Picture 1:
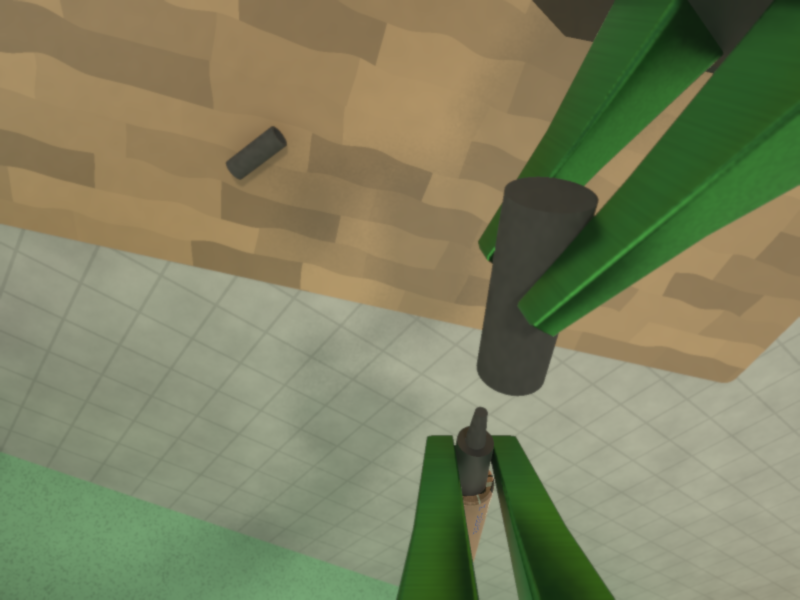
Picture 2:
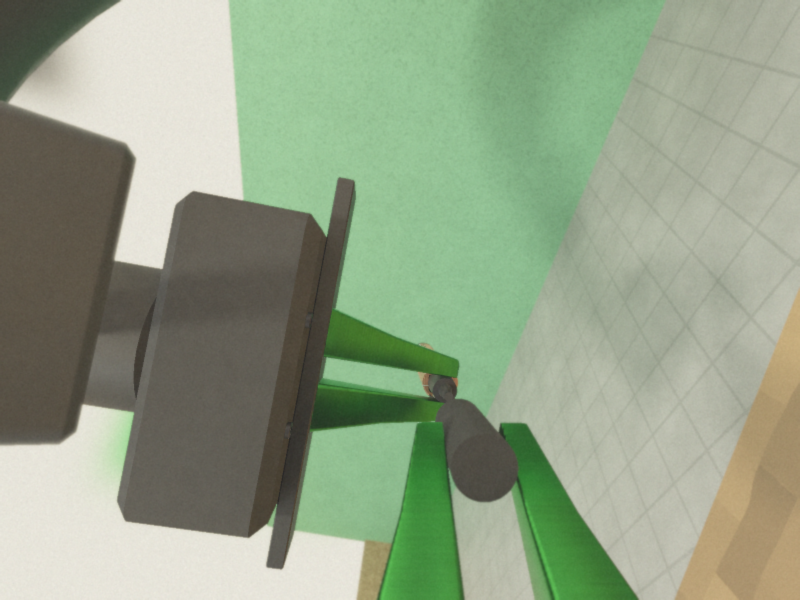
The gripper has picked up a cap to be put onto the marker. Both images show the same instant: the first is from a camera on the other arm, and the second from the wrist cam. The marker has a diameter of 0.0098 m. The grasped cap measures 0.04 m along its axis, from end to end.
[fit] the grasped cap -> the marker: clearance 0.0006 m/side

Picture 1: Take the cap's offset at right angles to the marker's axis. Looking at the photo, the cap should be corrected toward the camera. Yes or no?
Yes
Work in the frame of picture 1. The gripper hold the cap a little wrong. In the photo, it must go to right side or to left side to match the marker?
Left side
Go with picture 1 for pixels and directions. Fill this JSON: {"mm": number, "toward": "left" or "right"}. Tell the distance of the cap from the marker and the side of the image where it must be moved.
{"mm": 4, "toward": "left"}
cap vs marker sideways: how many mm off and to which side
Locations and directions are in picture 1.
4 mm, right
